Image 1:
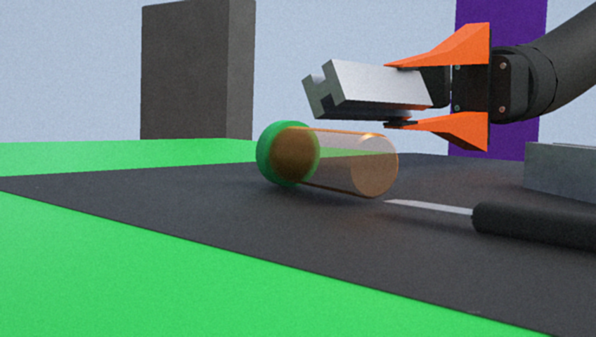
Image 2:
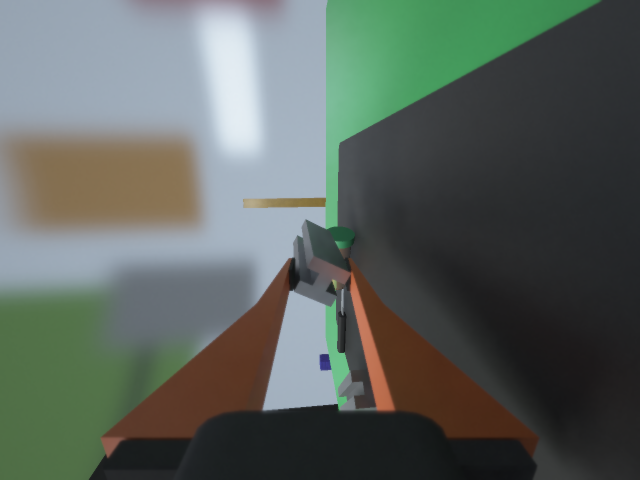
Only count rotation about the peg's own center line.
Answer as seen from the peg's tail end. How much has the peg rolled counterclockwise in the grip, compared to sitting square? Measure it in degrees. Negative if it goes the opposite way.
-28
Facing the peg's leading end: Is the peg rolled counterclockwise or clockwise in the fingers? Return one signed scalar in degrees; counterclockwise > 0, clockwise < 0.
28
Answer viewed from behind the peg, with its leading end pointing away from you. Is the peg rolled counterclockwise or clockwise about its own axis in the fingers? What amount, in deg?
28° clockwise
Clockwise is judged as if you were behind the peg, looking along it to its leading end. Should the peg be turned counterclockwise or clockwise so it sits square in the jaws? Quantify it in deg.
28° counterclockwise
